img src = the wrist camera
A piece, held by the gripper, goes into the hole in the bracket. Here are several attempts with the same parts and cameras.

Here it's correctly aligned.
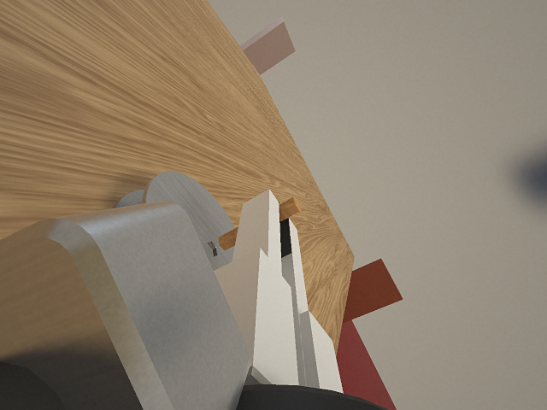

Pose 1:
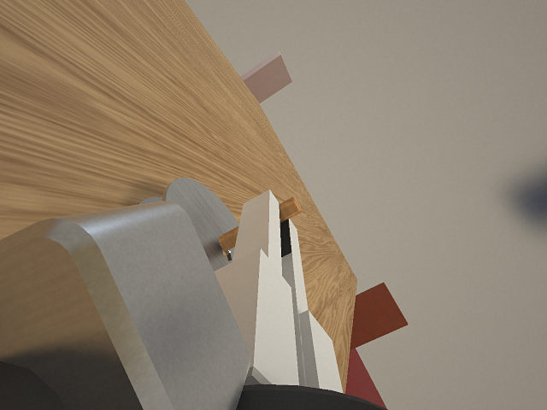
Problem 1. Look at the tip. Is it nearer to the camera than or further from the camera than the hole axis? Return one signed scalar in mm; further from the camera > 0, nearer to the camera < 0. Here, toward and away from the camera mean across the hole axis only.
-2.5
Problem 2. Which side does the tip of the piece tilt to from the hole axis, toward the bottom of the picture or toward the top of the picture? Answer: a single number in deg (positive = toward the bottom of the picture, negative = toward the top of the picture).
-1.8
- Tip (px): (222, 243)
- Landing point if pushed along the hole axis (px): (220, 245)
